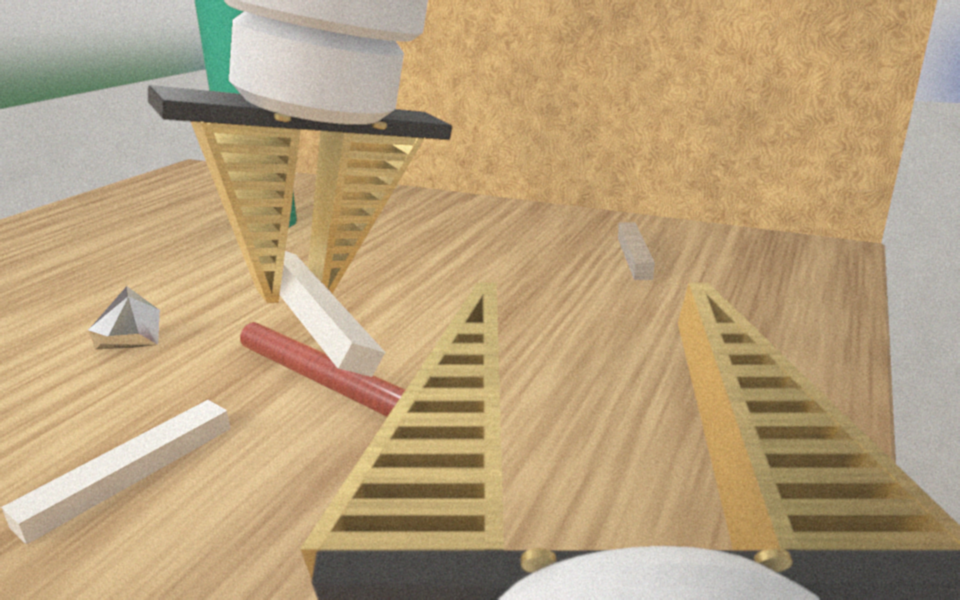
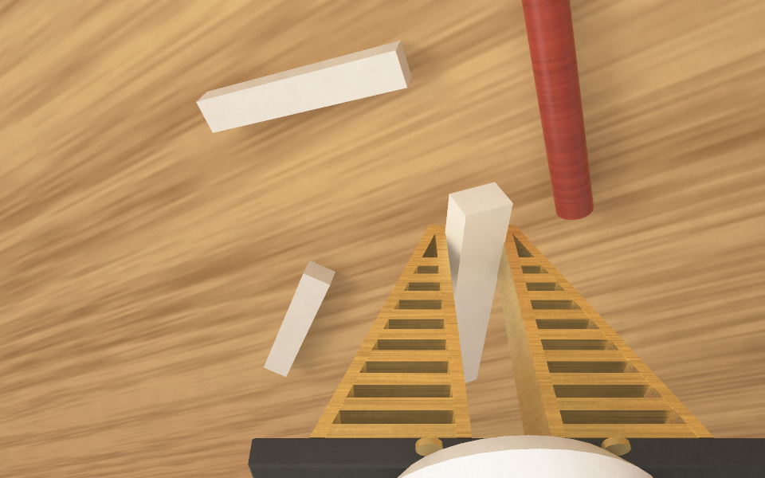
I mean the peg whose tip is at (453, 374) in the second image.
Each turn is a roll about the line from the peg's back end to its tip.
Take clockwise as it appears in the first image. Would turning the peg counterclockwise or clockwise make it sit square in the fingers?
counterclockwise
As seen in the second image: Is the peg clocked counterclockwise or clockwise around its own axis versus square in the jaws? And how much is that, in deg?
22° counterclockwise
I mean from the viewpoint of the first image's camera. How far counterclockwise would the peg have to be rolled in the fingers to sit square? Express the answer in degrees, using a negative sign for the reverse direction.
22
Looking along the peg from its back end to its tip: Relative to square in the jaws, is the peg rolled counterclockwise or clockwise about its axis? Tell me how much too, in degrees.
22° counterclockwise
